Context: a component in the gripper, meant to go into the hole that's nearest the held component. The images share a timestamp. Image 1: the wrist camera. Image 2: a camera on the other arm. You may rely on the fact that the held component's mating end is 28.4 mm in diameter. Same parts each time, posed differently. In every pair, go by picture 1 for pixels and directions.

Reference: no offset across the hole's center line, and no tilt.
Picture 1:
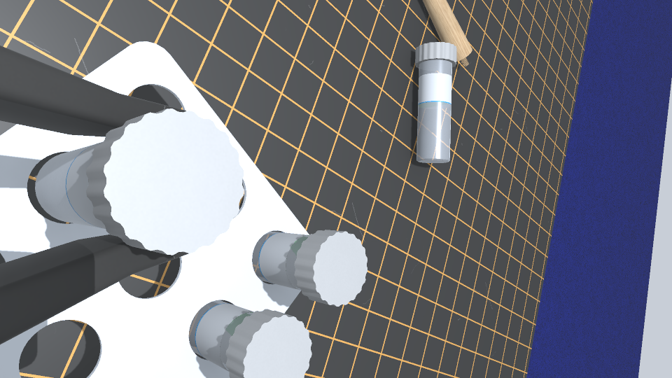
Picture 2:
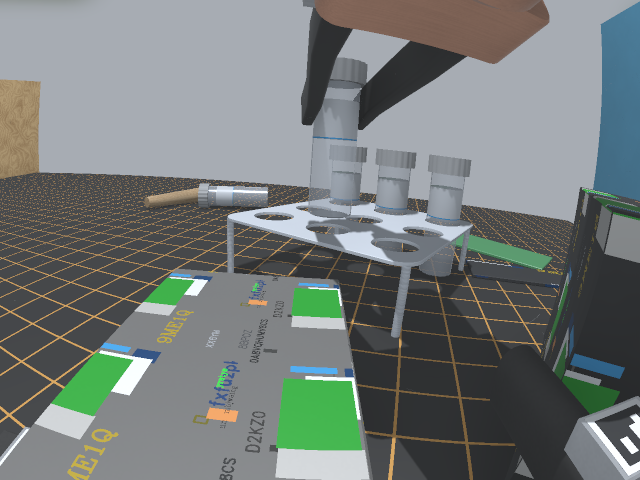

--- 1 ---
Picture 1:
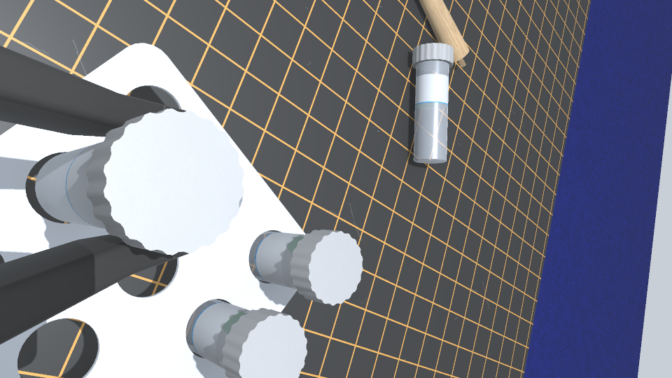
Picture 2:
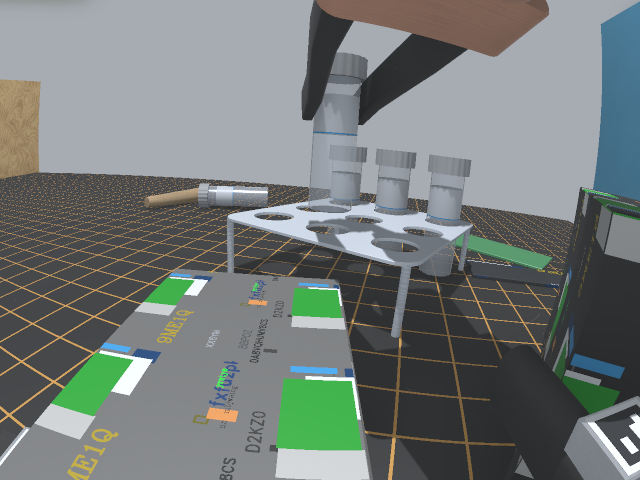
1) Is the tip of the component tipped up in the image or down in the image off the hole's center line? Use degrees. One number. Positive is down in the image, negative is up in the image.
0

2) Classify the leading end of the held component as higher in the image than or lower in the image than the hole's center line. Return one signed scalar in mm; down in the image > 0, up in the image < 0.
0
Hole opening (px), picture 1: (67, 187)
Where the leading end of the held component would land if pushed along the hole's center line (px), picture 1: (67, 187)
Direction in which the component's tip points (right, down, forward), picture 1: [-0.67, 0.01, 0.75]

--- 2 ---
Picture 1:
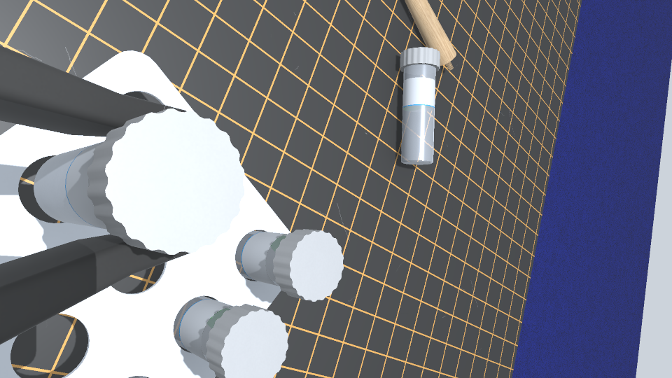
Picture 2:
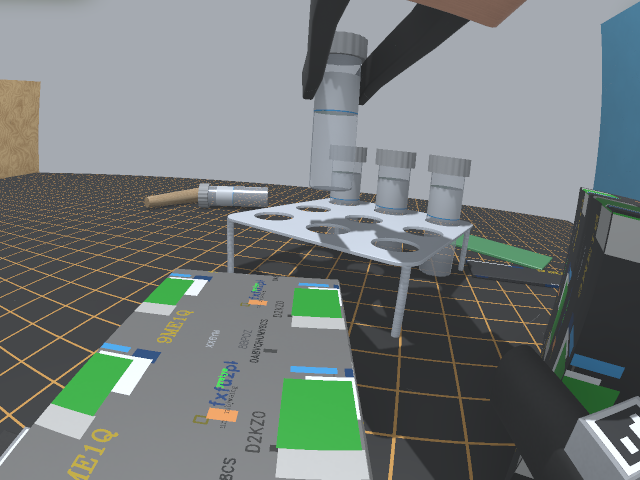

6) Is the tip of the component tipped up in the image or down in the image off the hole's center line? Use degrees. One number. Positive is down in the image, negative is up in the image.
0

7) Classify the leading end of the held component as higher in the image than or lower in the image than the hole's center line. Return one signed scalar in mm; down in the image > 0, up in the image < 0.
0
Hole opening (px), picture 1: (58, 189)
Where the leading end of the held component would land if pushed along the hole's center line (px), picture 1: (58, 188)
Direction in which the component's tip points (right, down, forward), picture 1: [-0.67, 0.01, 0.74]

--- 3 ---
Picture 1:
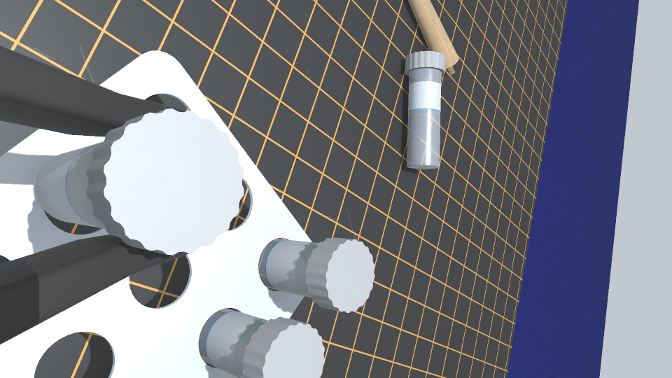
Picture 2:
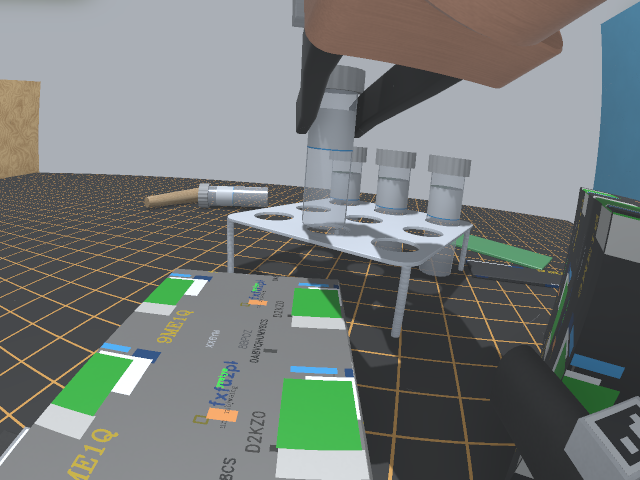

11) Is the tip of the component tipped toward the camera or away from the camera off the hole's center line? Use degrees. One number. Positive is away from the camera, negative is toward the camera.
4

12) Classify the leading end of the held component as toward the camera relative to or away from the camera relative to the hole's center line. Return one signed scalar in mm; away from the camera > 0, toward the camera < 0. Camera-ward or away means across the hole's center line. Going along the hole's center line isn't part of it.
-4
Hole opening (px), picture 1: (83, 198)
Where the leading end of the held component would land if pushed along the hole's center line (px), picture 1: (72, 187)
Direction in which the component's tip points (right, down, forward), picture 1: [-0.67, 0.01, 0.75]
